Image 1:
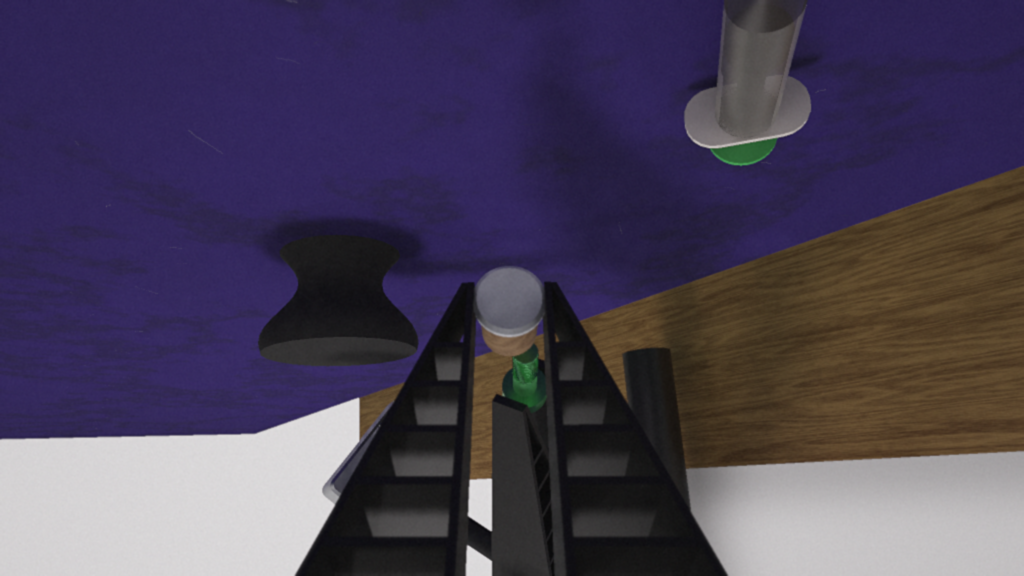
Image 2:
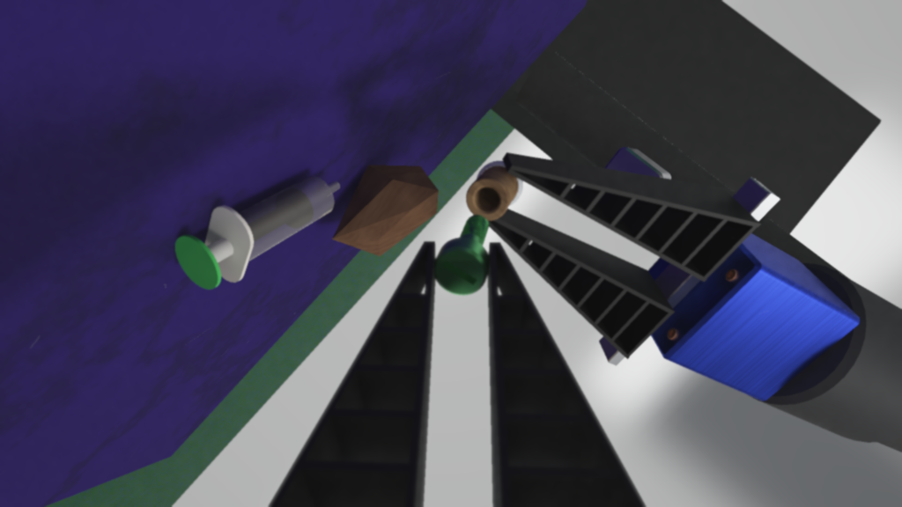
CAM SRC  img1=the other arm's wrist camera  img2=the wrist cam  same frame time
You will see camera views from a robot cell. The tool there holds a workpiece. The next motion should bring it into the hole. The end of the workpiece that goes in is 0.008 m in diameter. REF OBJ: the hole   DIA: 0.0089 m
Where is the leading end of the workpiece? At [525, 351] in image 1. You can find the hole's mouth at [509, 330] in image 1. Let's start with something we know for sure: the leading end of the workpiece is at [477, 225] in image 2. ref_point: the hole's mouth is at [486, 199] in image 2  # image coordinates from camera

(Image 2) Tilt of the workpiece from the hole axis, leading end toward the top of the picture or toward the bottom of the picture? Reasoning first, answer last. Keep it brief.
Leading end at [477, 225]
30 mm back along its center line: [462, 264]
If it were straight, that would be at [452, 257]
The difference has a component of 6.7 px toward the bottom of the picture
At about 3.27 px/mm, that's 6.7 / 3.27 = 2.0 mm
Its rear end leans asin(2.0 / 30) = 4° that way, so its leading end points toward the top of the picture
Answer: up

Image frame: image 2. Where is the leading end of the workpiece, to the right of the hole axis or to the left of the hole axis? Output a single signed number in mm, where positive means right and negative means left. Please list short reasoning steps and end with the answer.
Leading end at [477, 225], hole at [486, 199]
Gap along the axis ≈ 12.4 mm
Pushed straight in, it lands at [485, 214]
Its miss has a component of 0.9 px left
Scale that way ≈ 2.82 px/mm
Offset = 0.9 / 2.82 = 0.3 mm
Answer: -0.3

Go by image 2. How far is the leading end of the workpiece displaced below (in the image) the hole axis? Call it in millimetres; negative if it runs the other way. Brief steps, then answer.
Leading end at [477, 225], hole at [486, 199]
Gap along the axis ≈ 12.4 mm
Pushed straight in, it lands at [485, 214]
Its miss has a component of 14.6 px toward the bottom of the picture
Scale that way ≈ 2.76 px/mm
Offset = 14.6 / 2.76 = 5.3 mm
Answer: 5.3

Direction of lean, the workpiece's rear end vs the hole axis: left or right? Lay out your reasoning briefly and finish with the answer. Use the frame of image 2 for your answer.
Leading end at [477, 225]
30 mm back along its center line: [462, 264]
If it were straight, that would be at [452, 257]
The difference has a component of 9.5 px right
At about 3.43 px/mm, that's 9.5 / 3.43 = 2.8 mm
Its rear end leans asin(2.8 / 30) = 5° that way, so its leading end points left
Answer: right
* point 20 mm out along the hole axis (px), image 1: [509, 351]
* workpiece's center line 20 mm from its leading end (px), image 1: [524, 377]
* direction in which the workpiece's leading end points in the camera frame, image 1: [-0.02, -0.48, -0.88]
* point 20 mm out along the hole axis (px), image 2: [473, 216]
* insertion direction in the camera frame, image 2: [0.29, -0.36, 0.89]
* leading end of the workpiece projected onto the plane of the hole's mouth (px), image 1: [526, 338]

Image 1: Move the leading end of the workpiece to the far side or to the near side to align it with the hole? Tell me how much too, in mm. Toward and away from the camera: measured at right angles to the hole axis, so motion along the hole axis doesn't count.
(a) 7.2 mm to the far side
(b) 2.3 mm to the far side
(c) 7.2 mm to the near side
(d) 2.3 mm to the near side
b

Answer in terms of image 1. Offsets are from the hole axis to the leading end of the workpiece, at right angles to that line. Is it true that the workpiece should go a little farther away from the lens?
Yes
